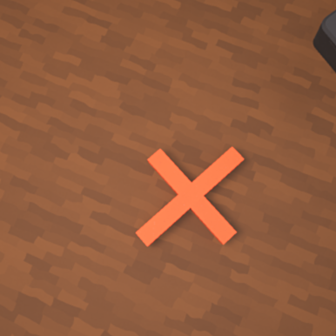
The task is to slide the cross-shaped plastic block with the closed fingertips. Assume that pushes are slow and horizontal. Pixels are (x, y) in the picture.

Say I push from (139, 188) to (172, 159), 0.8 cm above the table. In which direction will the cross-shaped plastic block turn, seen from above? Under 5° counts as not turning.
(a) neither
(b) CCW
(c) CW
c
